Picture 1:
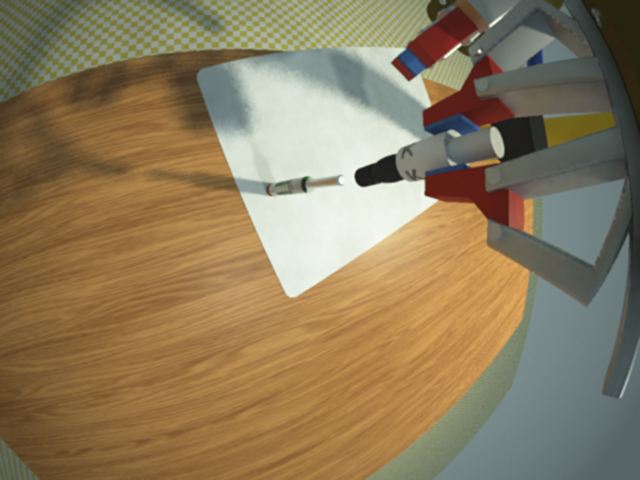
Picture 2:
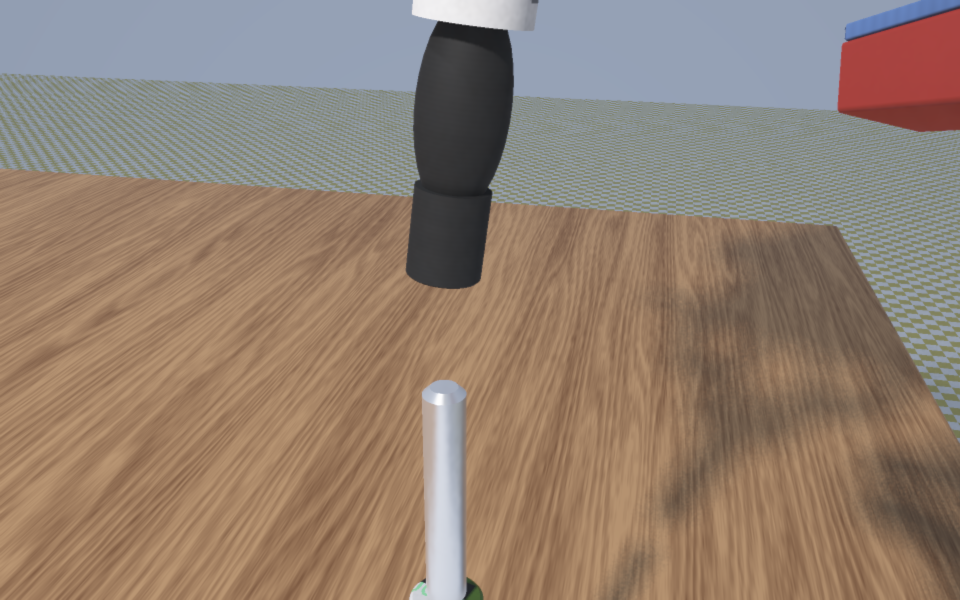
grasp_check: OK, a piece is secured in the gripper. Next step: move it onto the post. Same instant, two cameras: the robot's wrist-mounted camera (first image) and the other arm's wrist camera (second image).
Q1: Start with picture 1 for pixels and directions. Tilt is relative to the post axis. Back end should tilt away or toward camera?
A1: away
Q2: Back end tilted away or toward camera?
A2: toward
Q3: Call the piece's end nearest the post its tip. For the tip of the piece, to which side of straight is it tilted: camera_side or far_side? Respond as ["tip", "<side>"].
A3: ["tip", "far_side"]
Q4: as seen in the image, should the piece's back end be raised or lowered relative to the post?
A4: it should be lowered.
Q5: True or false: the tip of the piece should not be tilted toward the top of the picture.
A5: False
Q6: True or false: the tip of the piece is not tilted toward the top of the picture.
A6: True
